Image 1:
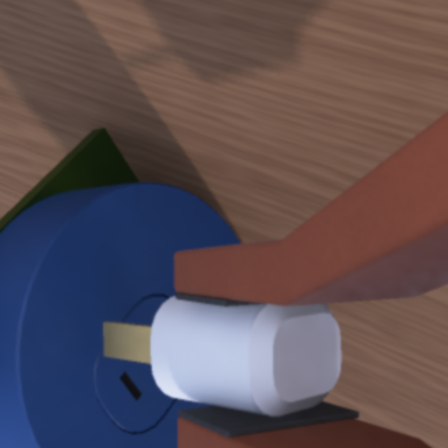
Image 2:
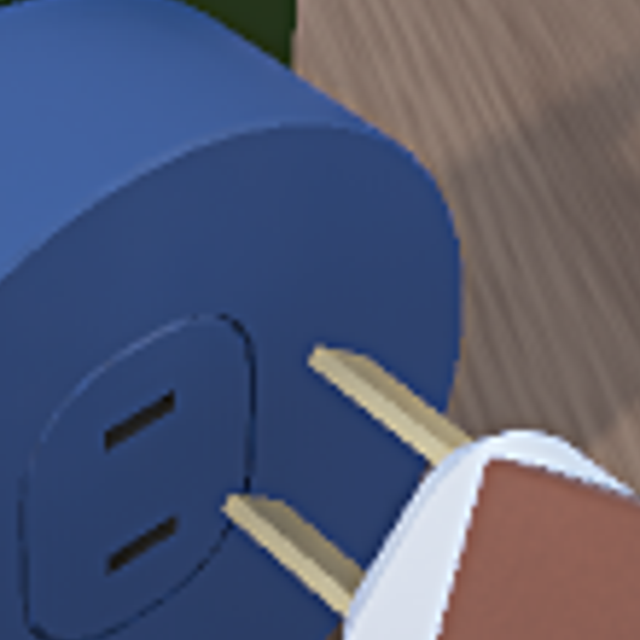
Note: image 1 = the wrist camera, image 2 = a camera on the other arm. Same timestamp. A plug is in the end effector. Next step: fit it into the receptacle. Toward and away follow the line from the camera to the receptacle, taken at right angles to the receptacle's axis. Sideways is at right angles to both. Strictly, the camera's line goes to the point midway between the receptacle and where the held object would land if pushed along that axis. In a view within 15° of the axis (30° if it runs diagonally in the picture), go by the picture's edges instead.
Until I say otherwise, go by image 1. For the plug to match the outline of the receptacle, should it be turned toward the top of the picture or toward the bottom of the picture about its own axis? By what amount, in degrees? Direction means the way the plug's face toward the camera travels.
Down, 39°

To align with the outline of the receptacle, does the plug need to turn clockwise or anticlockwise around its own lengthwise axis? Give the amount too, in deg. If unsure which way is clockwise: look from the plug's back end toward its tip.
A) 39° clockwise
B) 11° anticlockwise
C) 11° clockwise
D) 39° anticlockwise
D

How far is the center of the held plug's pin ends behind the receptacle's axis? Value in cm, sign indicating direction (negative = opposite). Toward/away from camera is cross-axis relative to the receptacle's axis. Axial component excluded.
-1.0

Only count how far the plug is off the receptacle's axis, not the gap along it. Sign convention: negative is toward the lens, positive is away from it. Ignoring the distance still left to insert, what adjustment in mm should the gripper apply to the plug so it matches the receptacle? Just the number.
10

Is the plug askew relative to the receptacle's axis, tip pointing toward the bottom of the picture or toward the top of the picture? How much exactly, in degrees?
Up, 1°

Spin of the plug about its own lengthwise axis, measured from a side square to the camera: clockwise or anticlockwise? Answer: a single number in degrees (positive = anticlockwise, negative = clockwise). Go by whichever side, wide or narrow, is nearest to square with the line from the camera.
11
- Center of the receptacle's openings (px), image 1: (148, 362)
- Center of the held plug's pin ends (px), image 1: (131, 335)
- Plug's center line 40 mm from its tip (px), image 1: (301, 355)
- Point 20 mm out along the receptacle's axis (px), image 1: (220, 371)
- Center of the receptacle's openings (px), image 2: (141, 483)
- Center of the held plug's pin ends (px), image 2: (291, 430)
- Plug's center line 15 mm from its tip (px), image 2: (433, 547)
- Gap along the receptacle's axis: 0.5 cm
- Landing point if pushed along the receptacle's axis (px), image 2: (248, 396)
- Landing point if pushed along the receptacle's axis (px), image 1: (115, 333)

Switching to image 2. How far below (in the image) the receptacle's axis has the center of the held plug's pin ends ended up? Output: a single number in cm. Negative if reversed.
-1.0
